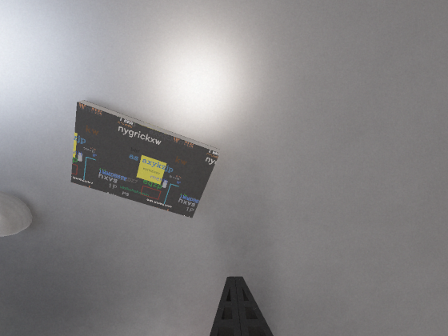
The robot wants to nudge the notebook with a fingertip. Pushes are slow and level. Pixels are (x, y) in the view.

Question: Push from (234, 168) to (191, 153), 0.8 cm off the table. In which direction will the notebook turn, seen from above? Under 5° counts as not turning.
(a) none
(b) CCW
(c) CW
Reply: b
